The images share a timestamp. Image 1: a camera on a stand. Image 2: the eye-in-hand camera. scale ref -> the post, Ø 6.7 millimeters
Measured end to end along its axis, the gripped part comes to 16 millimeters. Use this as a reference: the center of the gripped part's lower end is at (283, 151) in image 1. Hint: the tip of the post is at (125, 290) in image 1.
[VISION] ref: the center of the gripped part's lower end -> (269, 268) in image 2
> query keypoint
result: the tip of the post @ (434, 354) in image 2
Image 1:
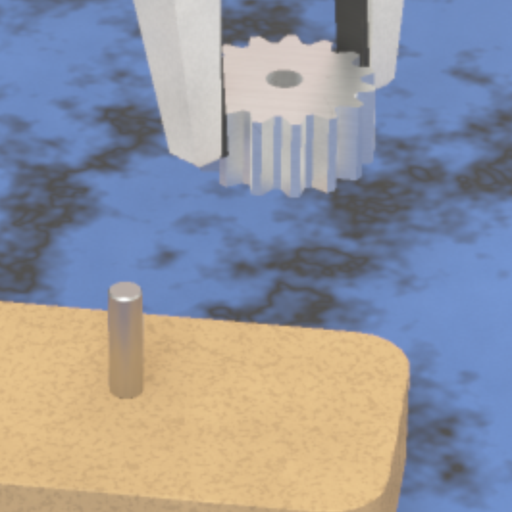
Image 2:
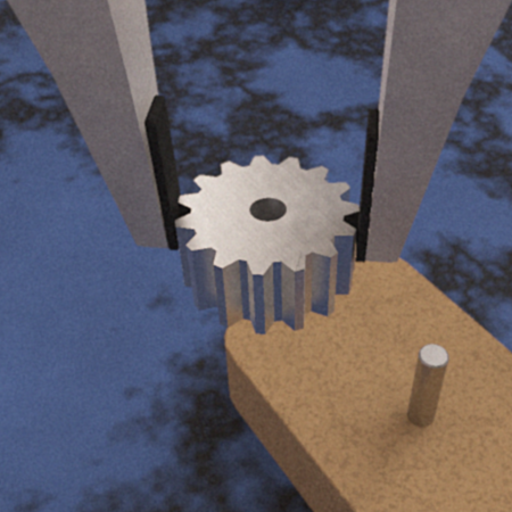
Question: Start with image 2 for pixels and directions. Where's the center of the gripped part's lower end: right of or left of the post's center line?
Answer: left

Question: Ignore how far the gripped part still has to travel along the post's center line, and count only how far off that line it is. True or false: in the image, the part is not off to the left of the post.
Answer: False

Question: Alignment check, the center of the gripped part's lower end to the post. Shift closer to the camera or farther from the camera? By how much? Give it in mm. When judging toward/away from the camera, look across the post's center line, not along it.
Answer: closer, 2.8 mm

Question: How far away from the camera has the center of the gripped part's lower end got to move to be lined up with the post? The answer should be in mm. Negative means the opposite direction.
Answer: -2.8
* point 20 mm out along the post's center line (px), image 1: (123, 201)
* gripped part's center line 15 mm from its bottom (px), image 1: (284, 83)
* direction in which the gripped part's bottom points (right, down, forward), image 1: [-0.03, 0.84, 0.55]
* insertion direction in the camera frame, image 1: [-0.03, 0.83, 0.55]
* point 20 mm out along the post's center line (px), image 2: (447, 292)
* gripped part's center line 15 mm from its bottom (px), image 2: (268, 213)
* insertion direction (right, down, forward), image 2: [-0.04, 0.75, 0.66]
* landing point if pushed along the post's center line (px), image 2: (271, 328)
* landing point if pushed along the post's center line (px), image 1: (281, 233)
